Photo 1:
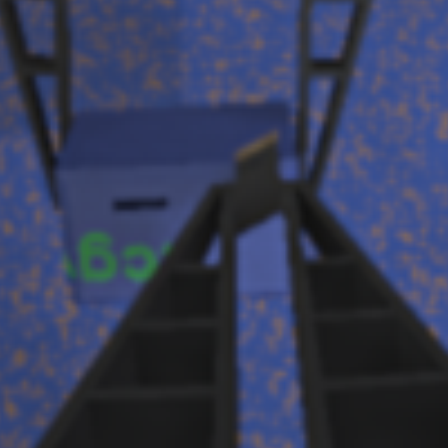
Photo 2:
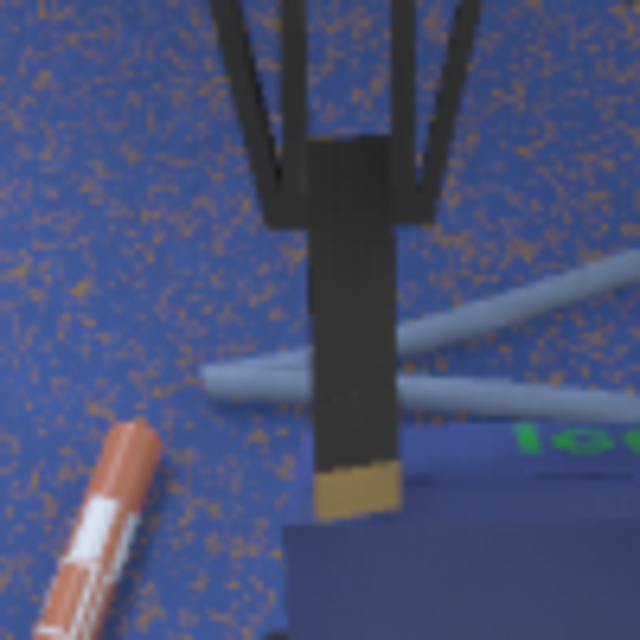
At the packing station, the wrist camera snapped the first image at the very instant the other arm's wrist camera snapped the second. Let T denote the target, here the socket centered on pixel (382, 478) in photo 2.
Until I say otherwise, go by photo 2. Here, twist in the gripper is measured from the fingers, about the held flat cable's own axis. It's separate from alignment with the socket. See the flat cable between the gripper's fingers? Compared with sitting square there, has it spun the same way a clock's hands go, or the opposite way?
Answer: It has spun the opposite way to a clock's hands, by 28°.
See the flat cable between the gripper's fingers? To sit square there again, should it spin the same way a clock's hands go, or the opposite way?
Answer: It should spin the same way as a clock's hands, by 28°.
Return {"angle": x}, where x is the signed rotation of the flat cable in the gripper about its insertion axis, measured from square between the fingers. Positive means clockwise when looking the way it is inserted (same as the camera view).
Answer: {"angle": -28}
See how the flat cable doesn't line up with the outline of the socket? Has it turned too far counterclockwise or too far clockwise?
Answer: counterclockwise
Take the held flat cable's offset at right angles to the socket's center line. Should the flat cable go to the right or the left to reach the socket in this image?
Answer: The right
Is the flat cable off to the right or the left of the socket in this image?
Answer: The left
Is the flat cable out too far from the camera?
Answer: No
